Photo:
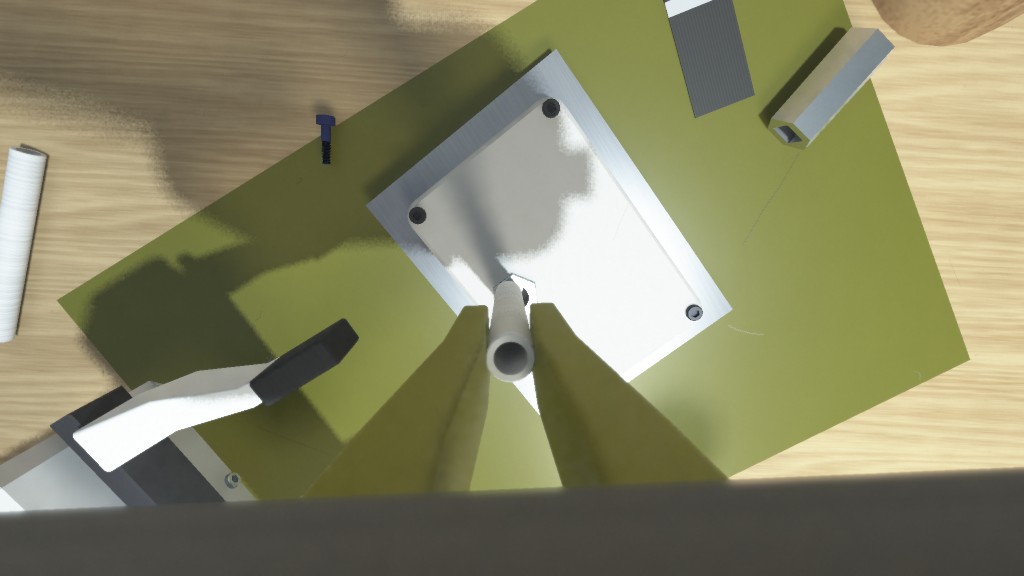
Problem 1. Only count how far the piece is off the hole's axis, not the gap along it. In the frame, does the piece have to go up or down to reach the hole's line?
It has to go down in the frame.

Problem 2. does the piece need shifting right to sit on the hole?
yes

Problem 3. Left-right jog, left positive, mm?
-3.0 mm

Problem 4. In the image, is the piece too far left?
Yes

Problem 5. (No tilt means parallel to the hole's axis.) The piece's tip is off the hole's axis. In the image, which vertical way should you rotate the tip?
Up
